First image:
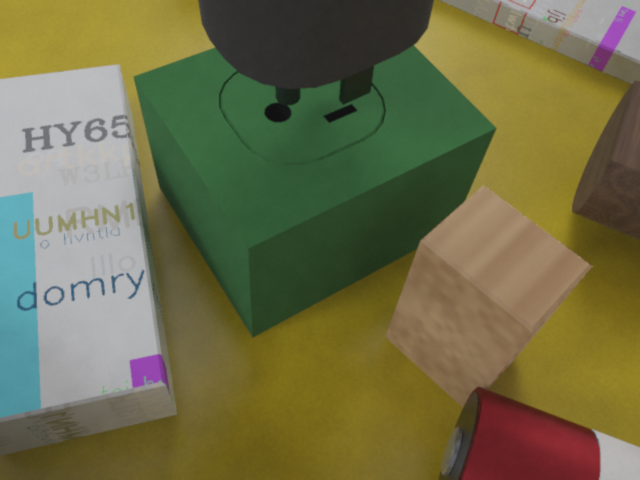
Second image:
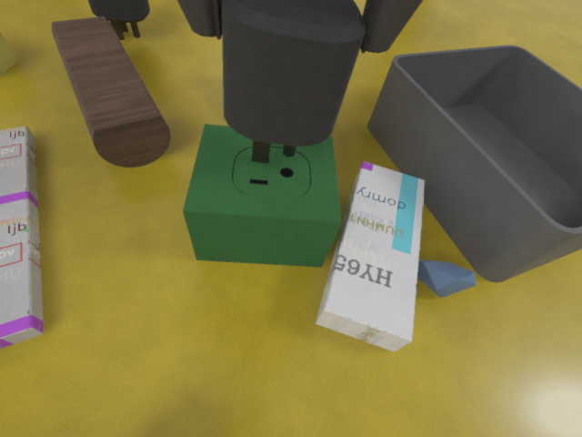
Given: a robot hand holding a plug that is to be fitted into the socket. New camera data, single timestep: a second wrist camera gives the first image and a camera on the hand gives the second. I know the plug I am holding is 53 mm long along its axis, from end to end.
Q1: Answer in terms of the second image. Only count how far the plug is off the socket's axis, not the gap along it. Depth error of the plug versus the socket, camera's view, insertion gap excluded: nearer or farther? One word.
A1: farther
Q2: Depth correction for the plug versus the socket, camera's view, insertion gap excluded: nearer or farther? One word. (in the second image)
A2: nearer
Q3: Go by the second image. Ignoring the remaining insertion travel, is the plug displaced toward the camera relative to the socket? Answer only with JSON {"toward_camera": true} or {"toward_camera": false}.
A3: {"toward_camera": false}
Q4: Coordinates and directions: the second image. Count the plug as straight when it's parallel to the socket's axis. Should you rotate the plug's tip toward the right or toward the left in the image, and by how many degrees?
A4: Toward the right, 3°
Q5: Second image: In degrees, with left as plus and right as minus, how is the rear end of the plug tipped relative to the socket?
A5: -3°
